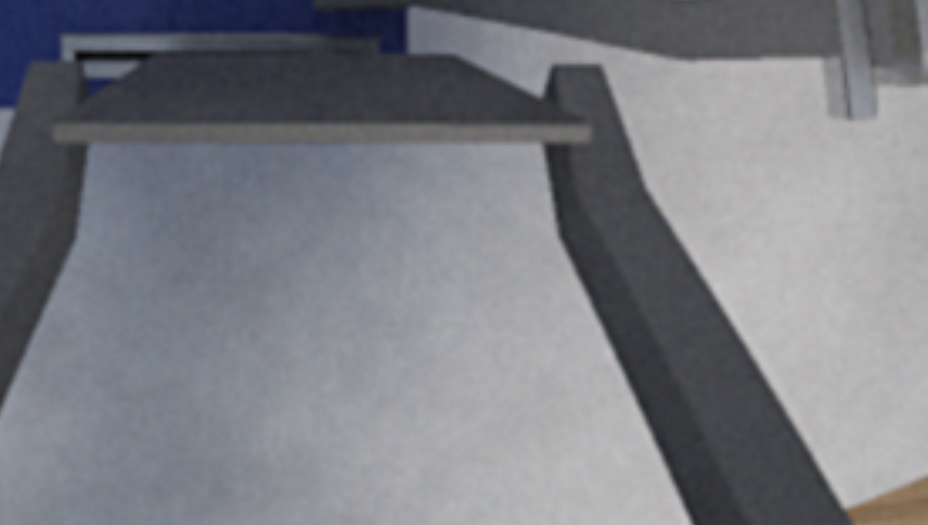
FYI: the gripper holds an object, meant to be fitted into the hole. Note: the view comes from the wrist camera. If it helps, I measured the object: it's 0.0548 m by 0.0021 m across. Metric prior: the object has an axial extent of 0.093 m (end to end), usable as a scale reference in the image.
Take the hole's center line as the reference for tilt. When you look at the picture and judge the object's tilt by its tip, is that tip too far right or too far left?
The tip is too far left.

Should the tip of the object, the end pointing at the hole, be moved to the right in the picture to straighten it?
Yes

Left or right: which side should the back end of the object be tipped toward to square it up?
Left

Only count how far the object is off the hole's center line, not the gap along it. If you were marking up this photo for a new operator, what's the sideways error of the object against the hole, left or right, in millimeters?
Right, 17 mm

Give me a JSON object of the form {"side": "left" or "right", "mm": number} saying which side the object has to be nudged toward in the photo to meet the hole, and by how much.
{"side": "left", "mm": 17}
